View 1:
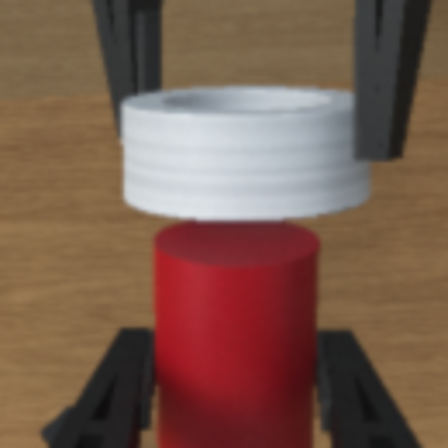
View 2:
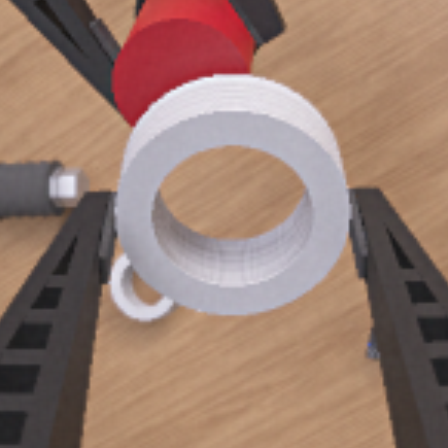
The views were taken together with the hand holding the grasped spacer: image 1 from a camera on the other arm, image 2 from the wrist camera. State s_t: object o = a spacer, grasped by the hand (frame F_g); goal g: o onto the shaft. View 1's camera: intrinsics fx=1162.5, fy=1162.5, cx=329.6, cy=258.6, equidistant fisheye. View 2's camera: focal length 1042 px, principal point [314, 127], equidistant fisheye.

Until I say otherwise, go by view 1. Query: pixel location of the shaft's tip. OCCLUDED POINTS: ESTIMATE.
[236, 239]
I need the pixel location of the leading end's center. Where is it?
[247, 195]
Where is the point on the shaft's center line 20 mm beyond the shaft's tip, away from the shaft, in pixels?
[238, 78]
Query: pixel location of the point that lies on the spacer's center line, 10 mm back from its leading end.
[247, 121]
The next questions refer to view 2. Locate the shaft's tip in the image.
[180, 85]
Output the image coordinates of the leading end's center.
[232, 175]
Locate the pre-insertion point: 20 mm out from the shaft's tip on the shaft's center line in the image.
[165, 137]
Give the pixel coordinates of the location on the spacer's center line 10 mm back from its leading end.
[232, 208]
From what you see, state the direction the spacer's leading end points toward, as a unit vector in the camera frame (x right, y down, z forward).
[-0.08, -0.42, 0.90]
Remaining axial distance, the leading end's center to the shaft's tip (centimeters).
0.1 cm
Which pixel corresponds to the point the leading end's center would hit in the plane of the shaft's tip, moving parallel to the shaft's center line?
[232, 172]
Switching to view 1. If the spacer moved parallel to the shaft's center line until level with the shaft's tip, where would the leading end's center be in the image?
[247, 204]
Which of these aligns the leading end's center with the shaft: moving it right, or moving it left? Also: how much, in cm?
0.1 cm left
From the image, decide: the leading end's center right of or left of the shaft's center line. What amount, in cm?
0.1 cm right
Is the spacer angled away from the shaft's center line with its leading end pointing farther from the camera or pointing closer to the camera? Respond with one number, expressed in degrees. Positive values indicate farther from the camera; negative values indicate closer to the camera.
-4
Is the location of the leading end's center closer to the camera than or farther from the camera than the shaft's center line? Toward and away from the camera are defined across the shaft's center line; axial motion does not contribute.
farther
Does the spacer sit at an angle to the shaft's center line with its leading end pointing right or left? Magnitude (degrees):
1° right
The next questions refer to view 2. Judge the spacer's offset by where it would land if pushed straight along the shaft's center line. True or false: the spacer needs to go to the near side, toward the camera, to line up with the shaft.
True
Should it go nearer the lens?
Yes
